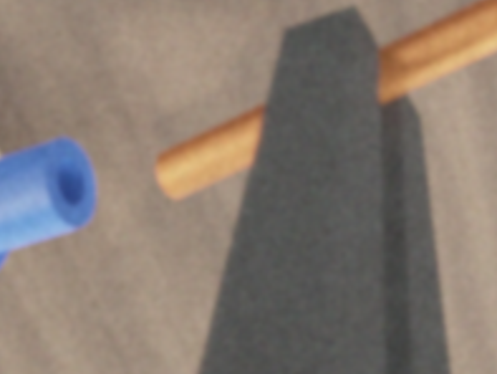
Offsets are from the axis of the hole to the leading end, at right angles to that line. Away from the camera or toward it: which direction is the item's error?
Toward the camera.
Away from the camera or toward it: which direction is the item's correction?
Away from the camera.
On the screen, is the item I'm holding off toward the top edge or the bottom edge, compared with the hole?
bottom
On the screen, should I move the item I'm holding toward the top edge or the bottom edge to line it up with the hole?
top
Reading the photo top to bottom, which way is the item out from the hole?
Toward the bottom
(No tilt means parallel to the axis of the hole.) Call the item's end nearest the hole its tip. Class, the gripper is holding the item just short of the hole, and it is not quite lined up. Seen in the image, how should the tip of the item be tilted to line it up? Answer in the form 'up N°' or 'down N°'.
up 7°
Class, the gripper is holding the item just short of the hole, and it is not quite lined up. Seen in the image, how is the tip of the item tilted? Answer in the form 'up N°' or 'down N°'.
down 7°
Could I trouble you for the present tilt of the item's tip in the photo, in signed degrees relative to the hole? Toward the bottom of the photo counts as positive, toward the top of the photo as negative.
+7°
